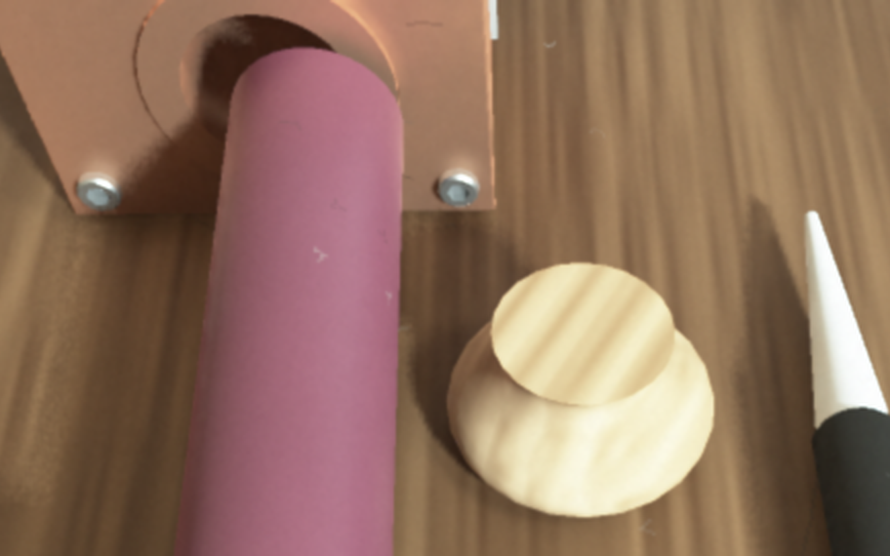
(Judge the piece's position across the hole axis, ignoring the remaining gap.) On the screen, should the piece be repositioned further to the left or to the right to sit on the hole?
It should be repositioned further to the left.
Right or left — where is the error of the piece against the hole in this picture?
Right
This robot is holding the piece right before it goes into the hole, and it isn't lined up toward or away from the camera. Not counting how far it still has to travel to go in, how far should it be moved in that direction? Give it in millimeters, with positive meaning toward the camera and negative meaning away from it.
+1.8 mm
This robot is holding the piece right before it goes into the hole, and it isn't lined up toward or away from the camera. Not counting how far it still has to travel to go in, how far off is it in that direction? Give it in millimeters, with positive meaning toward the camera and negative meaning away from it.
-1.8 mm
